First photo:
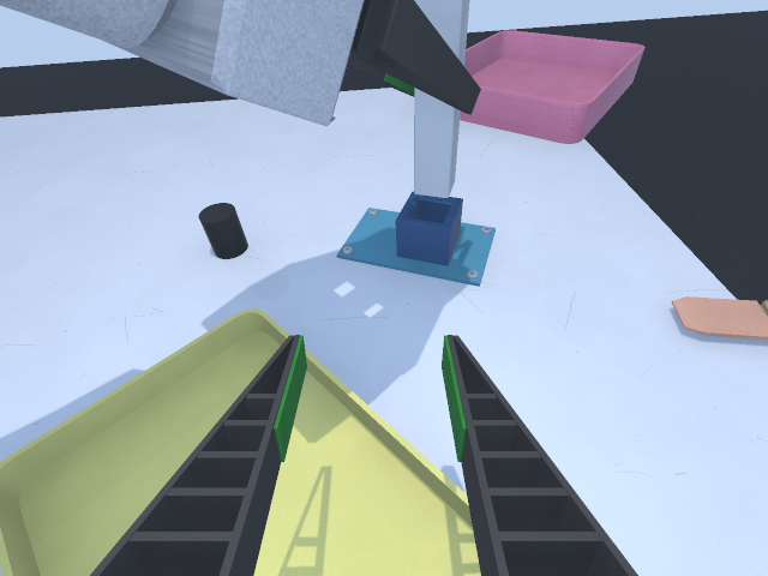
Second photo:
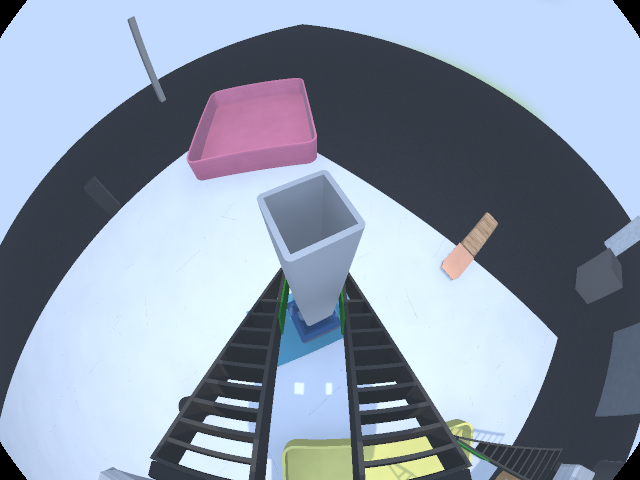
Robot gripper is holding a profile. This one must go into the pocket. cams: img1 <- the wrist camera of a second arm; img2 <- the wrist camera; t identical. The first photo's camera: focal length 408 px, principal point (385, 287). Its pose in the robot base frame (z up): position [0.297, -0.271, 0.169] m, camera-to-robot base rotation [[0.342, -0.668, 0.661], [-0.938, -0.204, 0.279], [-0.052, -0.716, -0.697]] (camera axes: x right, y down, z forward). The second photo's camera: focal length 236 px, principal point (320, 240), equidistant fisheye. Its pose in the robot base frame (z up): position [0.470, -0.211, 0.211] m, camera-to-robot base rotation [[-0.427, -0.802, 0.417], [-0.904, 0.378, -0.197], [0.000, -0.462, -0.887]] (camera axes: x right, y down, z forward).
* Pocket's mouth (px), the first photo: (430, 208)
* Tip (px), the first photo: (434, 186)
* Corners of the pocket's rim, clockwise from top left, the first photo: (418, 197), (451, 201), (443, 221), (407, 215)
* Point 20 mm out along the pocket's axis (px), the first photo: (431, 178)
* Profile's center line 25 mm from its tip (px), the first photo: (436, 145)
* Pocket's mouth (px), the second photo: (313, 314)
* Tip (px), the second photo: (314, 308)
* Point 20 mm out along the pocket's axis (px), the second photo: (312, 309)
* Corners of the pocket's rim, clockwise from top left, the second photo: (294, 307), (319, 296), (331, 320), (306, 332)
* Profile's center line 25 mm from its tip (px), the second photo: (313, 300)
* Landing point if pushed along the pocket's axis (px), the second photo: (314, 311)
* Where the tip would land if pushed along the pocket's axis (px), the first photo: (433, 208)

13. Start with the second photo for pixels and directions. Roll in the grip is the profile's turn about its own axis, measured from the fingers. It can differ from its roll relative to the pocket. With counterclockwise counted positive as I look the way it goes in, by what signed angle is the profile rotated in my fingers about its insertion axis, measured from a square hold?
27°

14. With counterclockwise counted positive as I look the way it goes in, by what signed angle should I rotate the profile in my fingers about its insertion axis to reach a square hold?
-27°

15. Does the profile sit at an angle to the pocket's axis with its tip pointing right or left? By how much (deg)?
1 deg left

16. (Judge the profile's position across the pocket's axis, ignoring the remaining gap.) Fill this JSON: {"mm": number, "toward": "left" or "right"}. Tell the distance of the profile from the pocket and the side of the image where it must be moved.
{"mm": 1.3, "toward": "left"}

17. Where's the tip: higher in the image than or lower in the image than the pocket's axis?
Higher

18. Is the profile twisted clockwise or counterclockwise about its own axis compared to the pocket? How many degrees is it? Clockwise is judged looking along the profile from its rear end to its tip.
2 deg counterclockwise

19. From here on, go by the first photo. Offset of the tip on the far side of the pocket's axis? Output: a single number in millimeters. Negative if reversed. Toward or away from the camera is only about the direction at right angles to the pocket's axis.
0.7

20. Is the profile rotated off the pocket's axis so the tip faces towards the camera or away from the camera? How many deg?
1 deg away
